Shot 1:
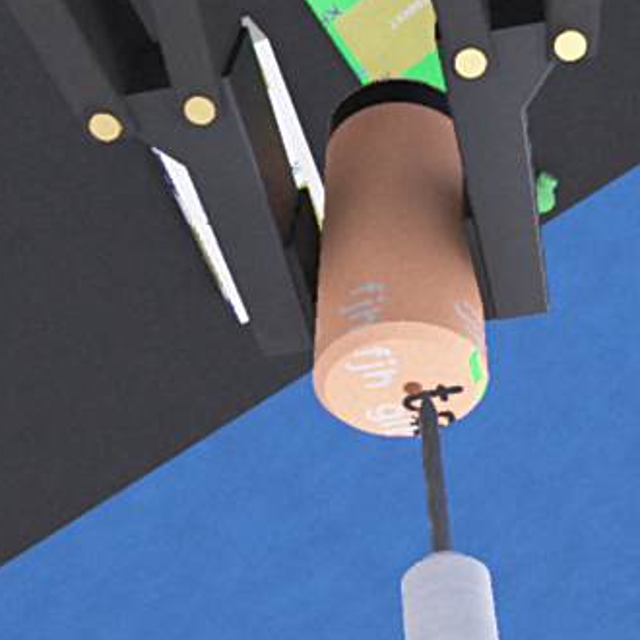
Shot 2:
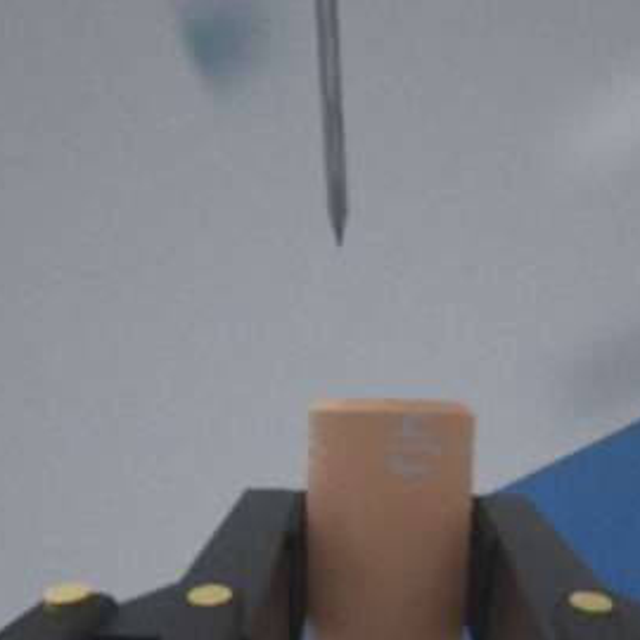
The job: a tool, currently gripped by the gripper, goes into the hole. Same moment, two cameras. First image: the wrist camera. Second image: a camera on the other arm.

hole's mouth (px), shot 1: (412, 388)
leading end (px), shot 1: (425, 390)
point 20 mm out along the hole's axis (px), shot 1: (414, 491)
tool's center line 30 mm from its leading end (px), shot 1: (444, 574)
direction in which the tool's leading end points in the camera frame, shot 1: [-0.11, -0.64, 0.76]
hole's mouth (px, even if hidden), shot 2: (379, 400)
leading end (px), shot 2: (339, 247)
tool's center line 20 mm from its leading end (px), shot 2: (329, 69)
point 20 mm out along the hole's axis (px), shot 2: (382, 273)
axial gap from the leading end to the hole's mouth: 18.6 mm
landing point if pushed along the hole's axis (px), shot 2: (338, 394)
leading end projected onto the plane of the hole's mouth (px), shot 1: (422, 293)

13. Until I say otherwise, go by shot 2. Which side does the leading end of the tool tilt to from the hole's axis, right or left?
right

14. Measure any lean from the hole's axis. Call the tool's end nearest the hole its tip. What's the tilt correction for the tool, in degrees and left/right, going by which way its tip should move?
4° left

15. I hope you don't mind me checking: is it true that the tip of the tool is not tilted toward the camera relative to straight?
Yes

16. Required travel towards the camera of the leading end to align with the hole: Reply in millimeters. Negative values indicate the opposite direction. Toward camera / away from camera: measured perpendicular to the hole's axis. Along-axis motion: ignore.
-21.3
